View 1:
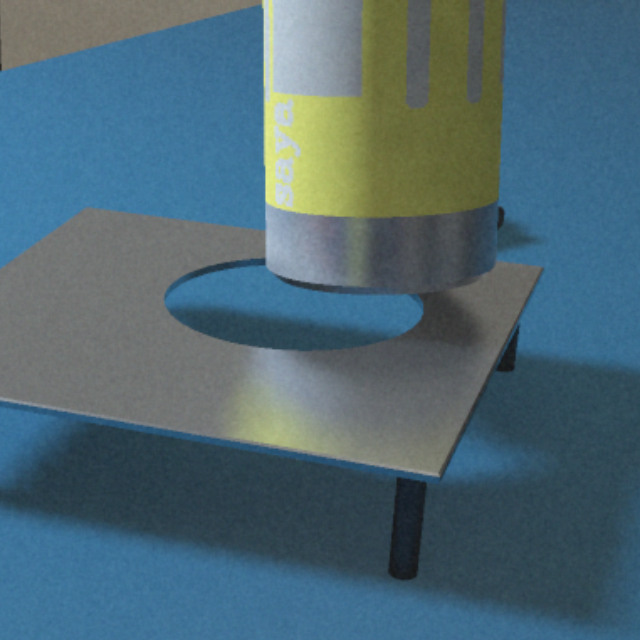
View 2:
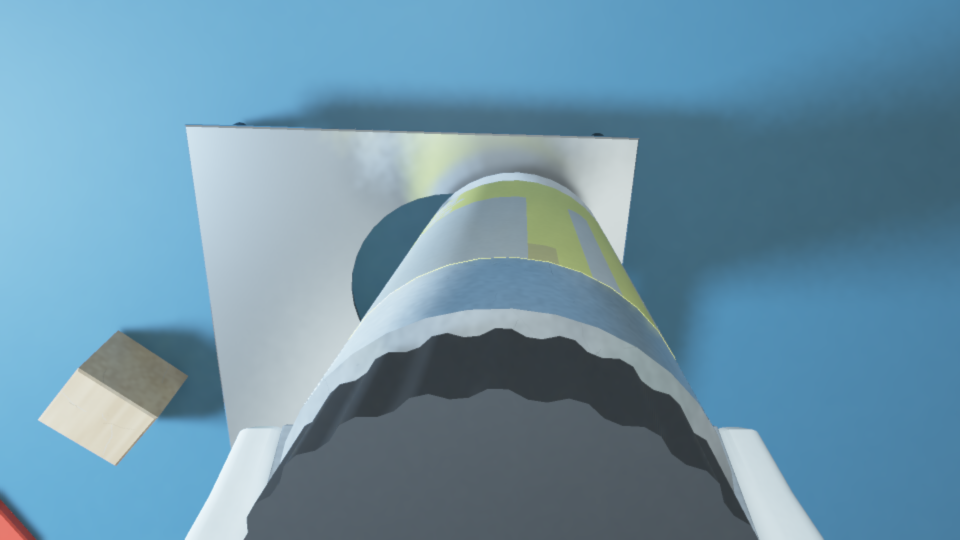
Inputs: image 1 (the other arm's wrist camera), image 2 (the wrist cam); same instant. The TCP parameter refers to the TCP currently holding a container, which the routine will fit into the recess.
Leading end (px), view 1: (379, 272)
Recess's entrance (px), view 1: (293, 300)
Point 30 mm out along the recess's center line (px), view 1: (301, 156)
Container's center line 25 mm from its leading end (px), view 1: (381, 148)
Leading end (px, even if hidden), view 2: (513, 264)
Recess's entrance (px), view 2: (452, 290)
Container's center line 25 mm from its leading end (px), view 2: (512, 295)
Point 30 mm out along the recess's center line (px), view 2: (450, 347)
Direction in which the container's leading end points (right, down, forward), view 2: [0.06, -0.27, 0.96]
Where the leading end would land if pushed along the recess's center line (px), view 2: (512, 256)
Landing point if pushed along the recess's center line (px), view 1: (378, 295)
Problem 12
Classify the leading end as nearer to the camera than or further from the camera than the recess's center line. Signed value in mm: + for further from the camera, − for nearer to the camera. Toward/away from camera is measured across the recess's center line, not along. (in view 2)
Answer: -8.3
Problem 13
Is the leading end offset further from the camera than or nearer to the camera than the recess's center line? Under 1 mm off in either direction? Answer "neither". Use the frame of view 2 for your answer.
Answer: Nearer
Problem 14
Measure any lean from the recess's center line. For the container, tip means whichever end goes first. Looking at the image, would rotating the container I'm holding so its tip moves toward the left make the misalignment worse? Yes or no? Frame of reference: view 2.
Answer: No
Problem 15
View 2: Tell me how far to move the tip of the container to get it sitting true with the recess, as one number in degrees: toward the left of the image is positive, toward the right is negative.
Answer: 5°
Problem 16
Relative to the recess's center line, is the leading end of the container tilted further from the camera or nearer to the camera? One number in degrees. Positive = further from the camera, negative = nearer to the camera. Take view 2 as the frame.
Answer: 7
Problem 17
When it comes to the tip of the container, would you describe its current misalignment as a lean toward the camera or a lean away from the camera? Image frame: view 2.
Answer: Away
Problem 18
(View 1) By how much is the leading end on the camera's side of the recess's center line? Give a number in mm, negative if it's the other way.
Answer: -5.9
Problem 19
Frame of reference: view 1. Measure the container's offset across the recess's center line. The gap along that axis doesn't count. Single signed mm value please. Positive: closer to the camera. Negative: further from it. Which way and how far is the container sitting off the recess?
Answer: -5.9
